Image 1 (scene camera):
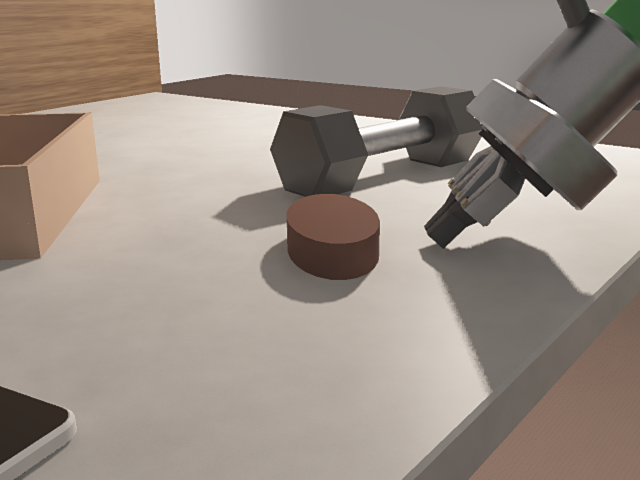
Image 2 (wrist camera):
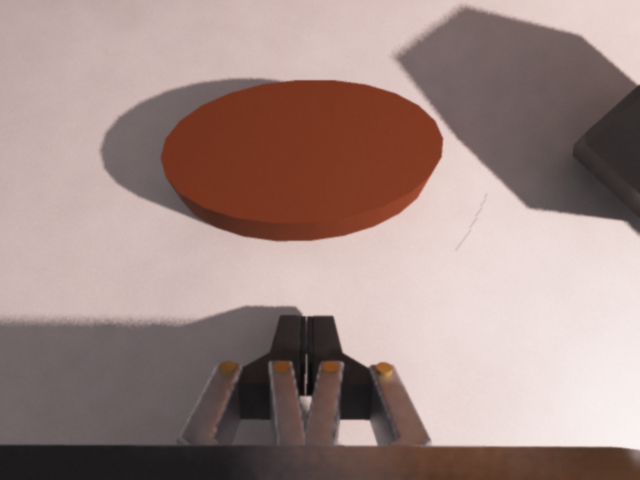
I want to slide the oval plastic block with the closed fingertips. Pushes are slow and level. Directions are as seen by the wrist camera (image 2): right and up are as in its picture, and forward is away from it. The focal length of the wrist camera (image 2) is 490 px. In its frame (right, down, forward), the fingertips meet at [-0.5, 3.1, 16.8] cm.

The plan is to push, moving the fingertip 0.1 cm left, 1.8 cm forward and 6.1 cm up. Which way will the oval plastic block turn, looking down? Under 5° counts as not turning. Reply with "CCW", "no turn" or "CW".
no turn
